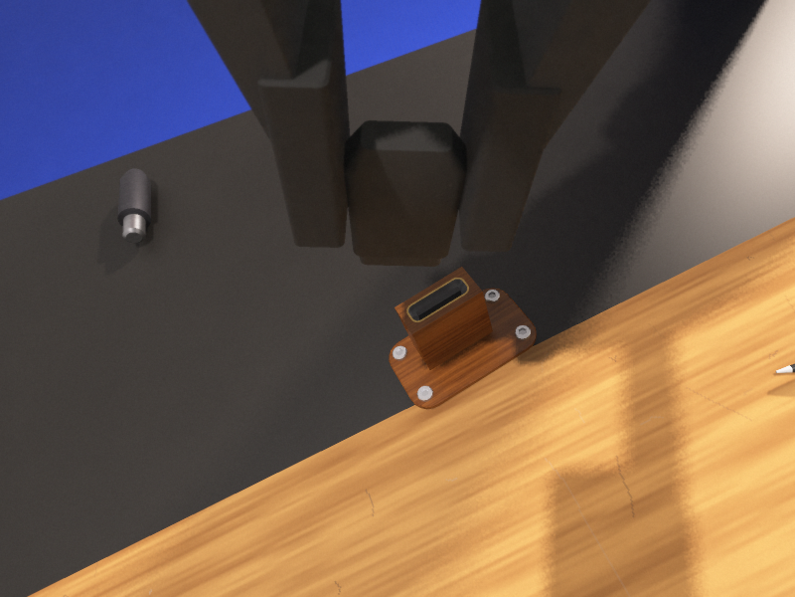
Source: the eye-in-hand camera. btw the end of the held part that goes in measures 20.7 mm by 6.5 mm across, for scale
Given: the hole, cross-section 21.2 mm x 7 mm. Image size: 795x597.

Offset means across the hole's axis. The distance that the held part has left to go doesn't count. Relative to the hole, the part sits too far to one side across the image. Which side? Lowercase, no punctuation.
left
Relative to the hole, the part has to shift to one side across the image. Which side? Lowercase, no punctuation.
right
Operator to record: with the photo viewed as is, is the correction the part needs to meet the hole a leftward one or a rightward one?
Rightward
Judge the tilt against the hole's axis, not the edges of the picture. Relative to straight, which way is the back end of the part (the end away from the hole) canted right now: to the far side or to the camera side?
Camera side
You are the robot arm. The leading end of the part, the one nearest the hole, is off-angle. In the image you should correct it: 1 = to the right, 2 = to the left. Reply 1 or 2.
1
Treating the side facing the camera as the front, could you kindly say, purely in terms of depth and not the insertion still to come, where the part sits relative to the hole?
In front of it
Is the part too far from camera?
No
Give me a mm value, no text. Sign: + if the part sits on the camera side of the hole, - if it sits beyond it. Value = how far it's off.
15
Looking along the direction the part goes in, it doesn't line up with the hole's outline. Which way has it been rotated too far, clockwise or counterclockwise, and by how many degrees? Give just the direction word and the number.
clockwise 30
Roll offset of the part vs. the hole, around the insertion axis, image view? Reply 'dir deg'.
cw 30
